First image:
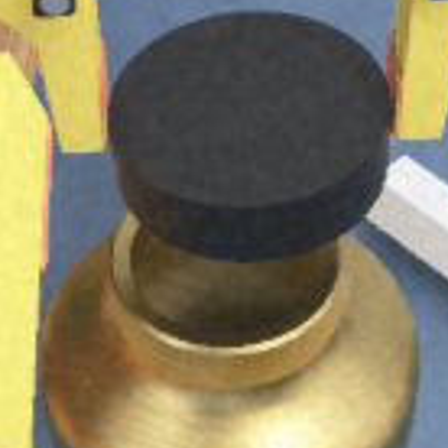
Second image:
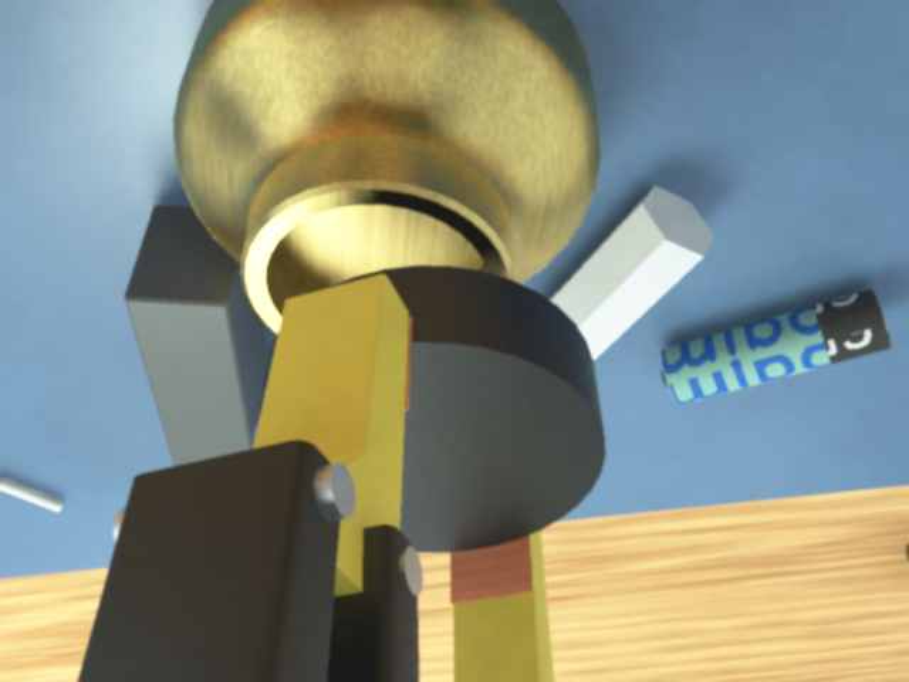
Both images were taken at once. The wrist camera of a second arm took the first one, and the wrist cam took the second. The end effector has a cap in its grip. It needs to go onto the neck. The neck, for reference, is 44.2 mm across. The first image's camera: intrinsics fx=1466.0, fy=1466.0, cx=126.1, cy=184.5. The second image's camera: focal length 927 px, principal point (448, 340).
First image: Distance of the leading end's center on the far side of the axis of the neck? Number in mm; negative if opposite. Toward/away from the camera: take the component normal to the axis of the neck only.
7.9
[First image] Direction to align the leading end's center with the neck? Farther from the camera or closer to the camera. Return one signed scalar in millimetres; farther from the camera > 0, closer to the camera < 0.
-7.9
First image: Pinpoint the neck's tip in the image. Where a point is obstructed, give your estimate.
(225, 254)
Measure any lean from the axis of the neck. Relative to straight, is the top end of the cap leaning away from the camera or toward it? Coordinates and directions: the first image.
It leans 1.8 degrees away from the camera.
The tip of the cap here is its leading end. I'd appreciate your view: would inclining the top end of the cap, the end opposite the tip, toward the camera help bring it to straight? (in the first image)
Yes
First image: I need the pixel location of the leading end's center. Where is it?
(251, 159)
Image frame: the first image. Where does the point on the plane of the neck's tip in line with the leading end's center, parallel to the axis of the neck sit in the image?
(251, 222)
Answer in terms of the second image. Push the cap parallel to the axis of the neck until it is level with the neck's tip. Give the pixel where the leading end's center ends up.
(433, 299)
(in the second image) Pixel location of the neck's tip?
(377, 289)
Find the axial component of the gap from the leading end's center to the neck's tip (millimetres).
17.6 mm
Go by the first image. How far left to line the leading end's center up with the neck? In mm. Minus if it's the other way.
4.9
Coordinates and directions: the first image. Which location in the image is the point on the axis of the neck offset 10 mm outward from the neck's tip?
(224, 220)
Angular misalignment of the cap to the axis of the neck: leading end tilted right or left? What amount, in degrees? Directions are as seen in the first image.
right, 2.8°
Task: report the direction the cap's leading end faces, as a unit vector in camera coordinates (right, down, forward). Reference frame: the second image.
[0.00, -0.73, 0.69]
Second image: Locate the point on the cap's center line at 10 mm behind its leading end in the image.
(430, 437)
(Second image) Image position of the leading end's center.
(430, 384)
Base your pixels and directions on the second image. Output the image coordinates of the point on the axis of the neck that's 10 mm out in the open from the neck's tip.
(373, 336)
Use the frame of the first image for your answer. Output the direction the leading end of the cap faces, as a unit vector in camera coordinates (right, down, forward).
[0.11, 0.68, 0.72]
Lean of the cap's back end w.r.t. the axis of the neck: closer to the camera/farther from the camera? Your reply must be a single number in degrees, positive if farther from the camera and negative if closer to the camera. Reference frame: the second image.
-3.3
